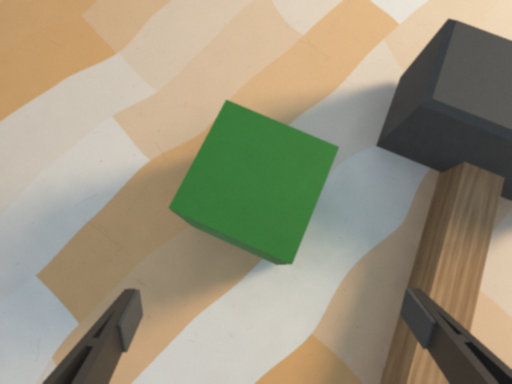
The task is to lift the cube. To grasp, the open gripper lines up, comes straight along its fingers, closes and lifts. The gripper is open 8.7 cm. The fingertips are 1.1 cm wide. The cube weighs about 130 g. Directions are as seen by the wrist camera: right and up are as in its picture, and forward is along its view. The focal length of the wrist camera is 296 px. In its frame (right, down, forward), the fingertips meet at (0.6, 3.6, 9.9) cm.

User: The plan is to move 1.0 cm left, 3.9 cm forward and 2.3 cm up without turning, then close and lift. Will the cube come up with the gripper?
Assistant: Yes.

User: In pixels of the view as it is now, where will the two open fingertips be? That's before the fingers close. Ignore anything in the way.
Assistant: (152, 219) and (340, 220)

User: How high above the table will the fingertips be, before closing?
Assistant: 3.2 cm

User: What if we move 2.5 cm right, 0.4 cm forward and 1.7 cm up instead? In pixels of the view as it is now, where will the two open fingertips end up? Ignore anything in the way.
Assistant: (219, 248) and (468, 249)

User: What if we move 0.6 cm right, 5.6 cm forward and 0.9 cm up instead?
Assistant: (194, 243) and (360, 243)

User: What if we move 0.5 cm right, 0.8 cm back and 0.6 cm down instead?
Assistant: (148, 331) and (430, 328)

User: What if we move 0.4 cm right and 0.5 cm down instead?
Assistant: (153, 318) and (413, 316)

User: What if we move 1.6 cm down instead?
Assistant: (141, 352) and (402, 349)

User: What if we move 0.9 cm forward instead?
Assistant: (152, 292) and (389, 291)

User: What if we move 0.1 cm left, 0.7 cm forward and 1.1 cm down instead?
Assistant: (147, 326) and (390, 324)
